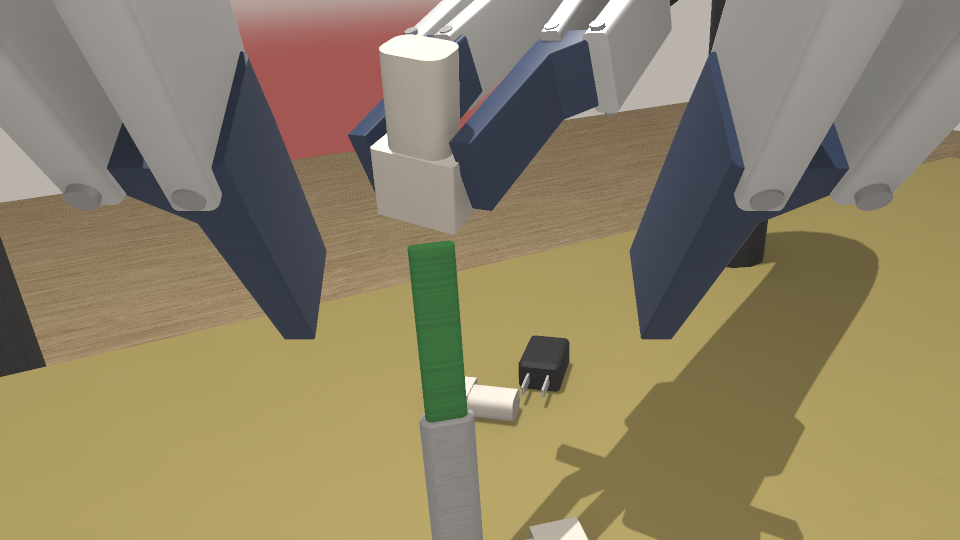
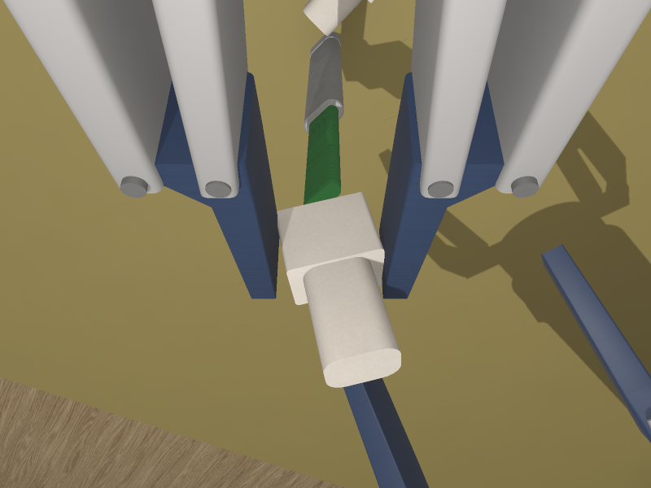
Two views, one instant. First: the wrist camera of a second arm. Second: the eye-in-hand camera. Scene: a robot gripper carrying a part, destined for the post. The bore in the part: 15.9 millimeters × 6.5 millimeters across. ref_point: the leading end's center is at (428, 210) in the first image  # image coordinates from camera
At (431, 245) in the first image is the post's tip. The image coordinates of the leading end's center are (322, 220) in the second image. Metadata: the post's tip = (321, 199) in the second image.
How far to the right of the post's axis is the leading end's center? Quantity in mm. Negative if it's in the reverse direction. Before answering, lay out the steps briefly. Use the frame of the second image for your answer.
Leading end at (322, 220), post at (321, 199)
Gap along the axis ≈ 11.4 mm
Pushed straight on, it lands at (322, 200)
Its miss has a component of 0.8 px to the right
Scale that way ≈ 3.15 px/mm
Offset = 0.8 / 3.15 = 0.3 mm
Answer: 0.3

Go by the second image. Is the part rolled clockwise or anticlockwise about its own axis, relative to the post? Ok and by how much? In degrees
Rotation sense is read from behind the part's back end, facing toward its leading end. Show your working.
Across its leading end, its midline runs from (279, 230) to (364, 210)
Matched to the post, that would run from (292, 244) to (354, 193)
So it's rolled about 37° clockwise
Answer: 37° clockwise

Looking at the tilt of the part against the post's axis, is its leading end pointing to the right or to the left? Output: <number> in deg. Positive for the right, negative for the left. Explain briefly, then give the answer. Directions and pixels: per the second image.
Leading end at (322, 220)
30 mm back along its center line: (344, 301)
If it were straight, that would be at (321, 286)
The difference has a component of 24.3 px to the right
At about 3.86 px/mm, that's 24.3 / 3.86 = 6.3 mm
Its back end leans asin(6.3 / 30) = 12° that way, so its leading end points to the left
Answer: -12

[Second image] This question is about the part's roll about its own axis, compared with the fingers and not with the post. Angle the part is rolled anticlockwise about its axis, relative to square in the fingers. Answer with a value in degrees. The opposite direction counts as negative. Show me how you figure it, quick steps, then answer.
Across its leading end, its midline runs from (279, 230) to (364, 210)
Square in the fingers, that would run from (278, 226) to (364, 213)
So it's rolled about 6° anticlockwise
Answer: 6

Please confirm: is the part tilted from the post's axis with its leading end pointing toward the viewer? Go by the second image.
Yes
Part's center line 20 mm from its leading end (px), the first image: (424, 151)
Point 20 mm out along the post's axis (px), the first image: (425, 182)
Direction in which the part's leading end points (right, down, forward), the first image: [0.00, 0.77, 0.63]
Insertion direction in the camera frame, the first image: [0.06, 0.92, 0.38]
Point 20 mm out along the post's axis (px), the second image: (321, 236)
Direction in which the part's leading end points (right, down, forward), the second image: [-0.20, -0.75, 0.63]
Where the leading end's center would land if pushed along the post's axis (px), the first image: (431, 245)
